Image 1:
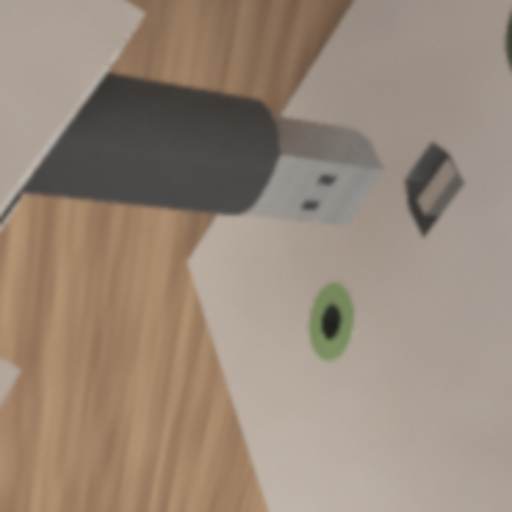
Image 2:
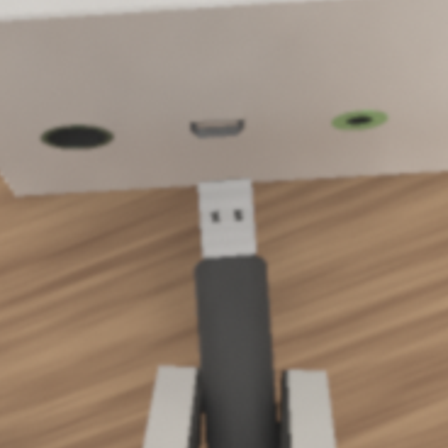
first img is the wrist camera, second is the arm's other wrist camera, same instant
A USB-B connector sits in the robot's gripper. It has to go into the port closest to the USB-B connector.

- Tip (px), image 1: (355, 173)
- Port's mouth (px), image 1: (430, 185)
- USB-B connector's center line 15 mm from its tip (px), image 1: (221, 154)
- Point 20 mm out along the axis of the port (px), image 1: (264, 158)
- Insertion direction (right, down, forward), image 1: [0.72, 0.16, 0.68]
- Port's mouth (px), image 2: (217, 129)
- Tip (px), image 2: (224, 186)
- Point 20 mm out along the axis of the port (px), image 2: (223, 256)
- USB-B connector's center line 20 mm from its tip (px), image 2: (233, 313)
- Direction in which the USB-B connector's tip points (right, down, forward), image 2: [-0.07, -1.00, 0.04]
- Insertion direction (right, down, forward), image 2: [-0.04, -1.00, 0.04]
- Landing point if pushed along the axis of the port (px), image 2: (222, 130)
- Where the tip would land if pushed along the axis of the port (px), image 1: (424, 184)

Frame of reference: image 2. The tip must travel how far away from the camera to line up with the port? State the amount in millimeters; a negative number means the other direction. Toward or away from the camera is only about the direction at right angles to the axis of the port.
-1

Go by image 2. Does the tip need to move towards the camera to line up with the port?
Yes

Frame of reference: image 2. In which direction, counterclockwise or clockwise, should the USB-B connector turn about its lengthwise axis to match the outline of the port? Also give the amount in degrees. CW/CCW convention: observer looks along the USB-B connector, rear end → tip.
0°

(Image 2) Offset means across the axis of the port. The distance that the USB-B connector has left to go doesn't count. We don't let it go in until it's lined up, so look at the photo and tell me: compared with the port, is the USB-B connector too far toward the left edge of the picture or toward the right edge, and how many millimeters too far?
Toward the right edge, 1 mm

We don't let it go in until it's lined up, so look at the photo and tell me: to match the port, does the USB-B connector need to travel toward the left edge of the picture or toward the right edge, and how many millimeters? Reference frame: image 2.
Toward the left edge, 1 mm

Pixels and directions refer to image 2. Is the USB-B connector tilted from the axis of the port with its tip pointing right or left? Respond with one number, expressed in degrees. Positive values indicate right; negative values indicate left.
-1

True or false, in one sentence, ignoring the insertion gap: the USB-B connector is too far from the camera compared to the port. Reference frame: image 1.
True, it is too far from the camera.

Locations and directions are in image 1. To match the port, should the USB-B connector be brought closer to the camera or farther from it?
Closer
